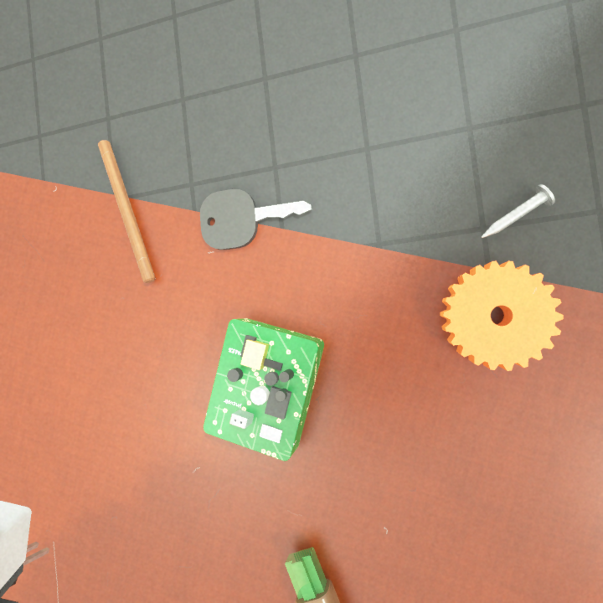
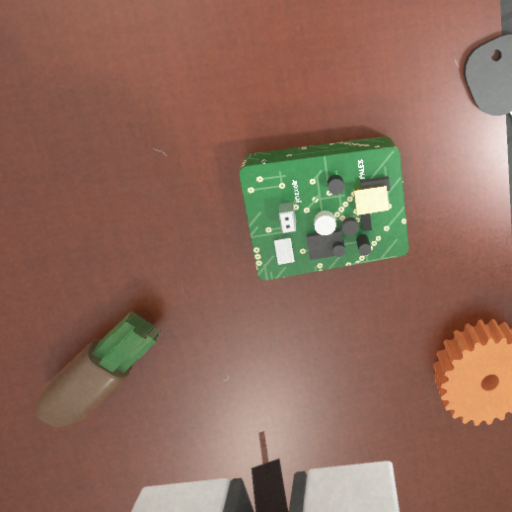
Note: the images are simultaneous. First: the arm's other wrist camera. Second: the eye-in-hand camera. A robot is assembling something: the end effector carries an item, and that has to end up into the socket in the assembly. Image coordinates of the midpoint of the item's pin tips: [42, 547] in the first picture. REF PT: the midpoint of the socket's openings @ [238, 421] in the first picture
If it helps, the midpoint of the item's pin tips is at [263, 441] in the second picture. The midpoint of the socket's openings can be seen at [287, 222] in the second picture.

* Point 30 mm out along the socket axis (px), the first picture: [202, 446]
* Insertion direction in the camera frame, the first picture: [0.23, 0.02, 0.97]
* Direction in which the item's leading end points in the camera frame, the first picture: [0.20, 0.18, 0.96]
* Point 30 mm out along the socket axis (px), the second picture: [284, 269]
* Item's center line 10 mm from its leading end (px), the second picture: [270, 496]
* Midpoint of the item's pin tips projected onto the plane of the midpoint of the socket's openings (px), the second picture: [283, 214]
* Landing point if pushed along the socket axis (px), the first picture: [230, 421]
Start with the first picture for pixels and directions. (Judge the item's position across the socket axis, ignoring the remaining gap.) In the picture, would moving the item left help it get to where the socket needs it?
No
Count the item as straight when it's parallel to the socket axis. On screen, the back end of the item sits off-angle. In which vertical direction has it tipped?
Up
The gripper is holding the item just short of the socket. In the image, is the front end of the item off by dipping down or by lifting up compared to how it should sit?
down
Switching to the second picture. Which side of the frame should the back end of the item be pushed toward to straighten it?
Left
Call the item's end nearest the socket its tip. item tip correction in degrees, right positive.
8.7
